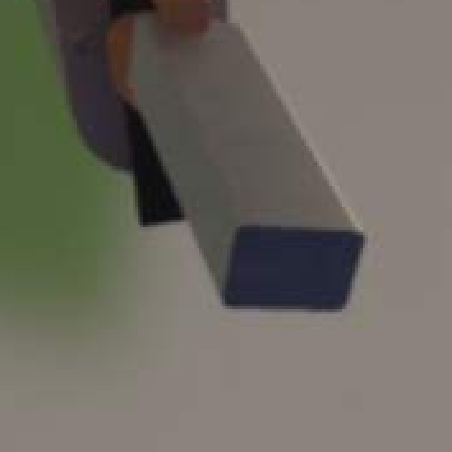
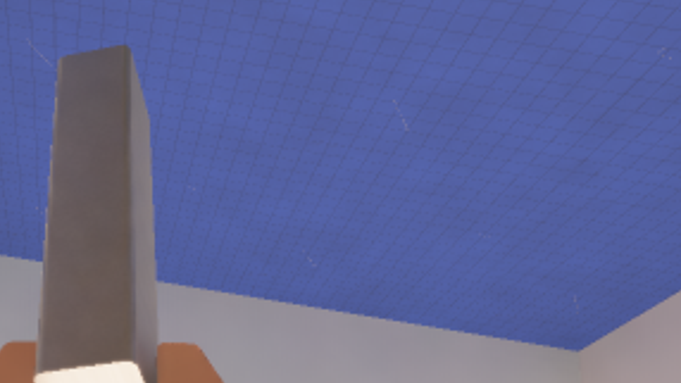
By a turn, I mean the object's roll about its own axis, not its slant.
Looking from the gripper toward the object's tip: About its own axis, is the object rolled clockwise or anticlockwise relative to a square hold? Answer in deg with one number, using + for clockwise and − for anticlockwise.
-14
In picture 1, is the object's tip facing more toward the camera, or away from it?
toward
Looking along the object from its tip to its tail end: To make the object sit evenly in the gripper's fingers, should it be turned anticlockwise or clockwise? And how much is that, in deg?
14° anticlockwise
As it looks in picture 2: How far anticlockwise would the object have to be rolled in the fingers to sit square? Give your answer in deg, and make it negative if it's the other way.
-14
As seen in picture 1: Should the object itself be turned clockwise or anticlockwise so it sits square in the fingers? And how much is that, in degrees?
14° anticlockwise
